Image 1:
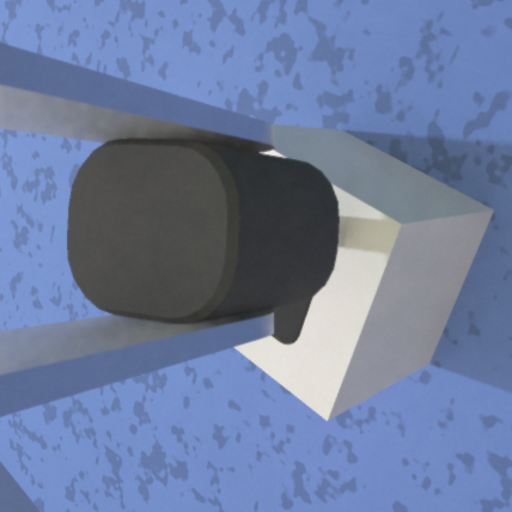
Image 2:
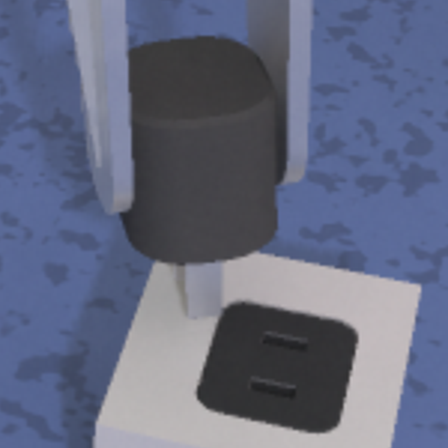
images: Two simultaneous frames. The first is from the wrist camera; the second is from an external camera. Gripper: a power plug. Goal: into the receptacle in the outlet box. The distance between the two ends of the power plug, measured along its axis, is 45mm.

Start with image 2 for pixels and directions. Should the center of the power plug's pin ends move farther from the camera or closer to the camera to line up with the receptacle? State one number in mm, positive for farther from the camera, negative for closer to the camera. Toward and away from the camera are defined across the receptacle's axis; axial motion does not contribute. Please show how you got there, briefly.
Image 2: leading end at (198,297), receptacle at (278,364)
Image 1: leading end at (317,229), receptacle at (261,271)
Let g be the gap along the axis, d the offset away from image 2's camera, and s the offset to the right in image 2
s ≈ -15.8 mm
In image 2 it looks 9.5 mm out along the axis: 0.75 g + 0.66 d + 0.02 s = 9.5
In image 1 it looks -12.6 mm out along the axis: 0.72 g - 0.59 d + 0.36 s = -12.6
Solving: g = 1.3 mm, d = 13.4 mm
So: -13.4
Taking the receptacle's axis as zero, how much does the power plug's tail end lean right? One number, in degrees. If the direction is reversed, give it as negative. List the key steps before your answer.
Leading end at (198,297)
30 mm back along its center line: (193,153)
If it were straight, that would be at (215,164)
The difference has a component of 23.5 px left
At about 5.84 px/mm, that's 23.5 / 5.84 = 4.0 mm
Its tail end leans asin(4.0 / 30) = 8° that way, so its leading end points right
So: -8
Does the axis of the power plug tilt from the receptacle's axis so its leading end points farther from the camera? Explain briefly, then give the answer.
If it were straight, the power plug would be seen about 50° from end-on
It's seen about 56° from end-on
Its tail end leans 56 - 50 = 6° farther from the camera, so its leading end points closer to the camera
So: No
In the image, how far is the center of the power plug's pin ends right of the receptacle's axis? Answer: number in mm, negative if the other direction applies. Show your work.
Leading end at (198,297), receptacle at (278,364)
Gap along the axis ≈ 1.3 mm
Pushed straight in, it lands at (197,302)
Its miss has a component of 89.5 px left
Scale that way ≈ 5.65 px/mm
Offset = 89.5 / 5.65 = 15.8 mm
So: -15.8
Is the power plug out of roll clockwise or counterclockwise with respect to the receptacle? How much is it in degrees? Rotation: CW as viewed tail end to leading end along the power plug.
Counterclockwise, 23°
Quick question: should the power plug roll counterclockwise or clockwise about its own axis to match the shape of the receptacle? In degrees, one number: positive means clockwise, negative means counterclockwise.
23
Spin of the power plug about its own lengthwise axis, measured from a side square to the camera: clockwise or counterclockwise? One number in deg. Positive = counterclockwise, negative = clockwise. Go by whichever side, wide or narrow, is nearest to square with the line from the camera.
10
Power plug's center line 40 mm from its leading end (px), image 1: (169,229)
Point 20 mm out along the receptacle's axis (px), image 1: (187,286)
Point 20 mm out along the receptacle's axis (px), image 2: (293,277)
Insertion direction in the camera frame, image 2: [-0.01, 0.76, 0.65]
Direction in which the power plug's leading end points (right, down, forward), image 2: [0.10, 0.83, 0.55]
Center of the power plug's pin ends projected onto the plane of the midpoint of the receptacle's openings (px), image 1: (321,228)
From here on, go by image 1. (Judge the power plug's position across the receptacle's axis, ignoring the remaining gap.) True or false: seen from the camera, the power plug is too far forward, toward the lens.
True
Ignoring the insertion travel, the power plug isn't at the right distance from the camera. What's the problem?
It's too close to the camera.
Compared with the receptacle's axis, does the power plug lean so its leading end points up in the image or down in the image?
Down
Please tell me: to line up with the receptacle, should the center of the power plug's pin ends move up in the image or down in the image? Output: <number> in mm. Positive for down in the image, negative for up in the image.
7.1
